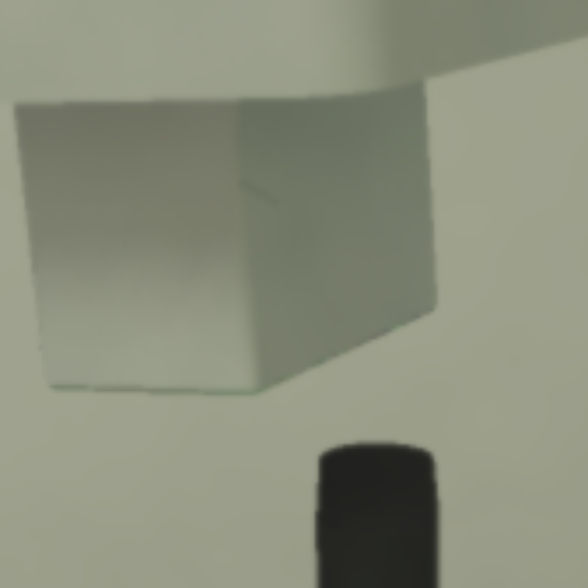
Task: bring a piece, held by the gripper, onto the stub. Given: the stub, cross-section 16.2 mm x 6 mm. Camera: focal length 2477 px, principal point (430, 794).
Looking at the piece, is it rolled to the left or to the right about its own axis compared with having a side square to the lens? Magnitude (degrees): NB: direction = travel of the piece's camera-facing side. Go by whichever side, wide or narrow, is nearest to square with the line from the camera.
left, 28°
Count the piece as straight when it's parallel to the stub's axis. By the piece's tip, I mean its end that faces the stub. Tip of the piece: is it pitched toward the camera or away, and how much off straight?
Toward, 3°
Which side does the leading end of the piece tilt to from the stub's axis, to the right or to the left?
right
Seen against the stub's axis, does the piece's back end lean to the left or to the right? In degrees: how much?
left, 4°
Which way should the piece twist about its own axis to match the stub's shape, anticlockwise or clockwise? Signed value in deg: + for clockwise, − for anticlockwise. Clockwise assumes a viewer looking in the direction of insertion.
-24
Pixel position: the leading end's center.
(252, 347)
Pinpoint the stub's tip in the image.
(377, 486)
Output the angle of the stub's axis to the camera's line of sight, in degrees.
74°
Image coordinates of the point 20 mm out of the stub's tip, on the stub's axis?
(377, 70)
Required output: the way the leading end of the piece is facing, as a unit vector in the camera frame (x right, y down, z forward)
[0.06, 0.93, 0.36]
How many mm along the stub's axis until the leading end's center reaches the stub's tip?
7.0 mm
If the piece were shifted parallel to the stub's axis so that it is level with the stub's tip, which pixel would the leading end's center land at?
(255, 486)
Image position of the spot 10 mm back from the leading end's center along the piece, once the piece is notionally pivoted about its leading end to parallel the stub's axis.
(248, 137)
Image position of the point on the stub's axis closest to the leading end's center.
(377, 348)
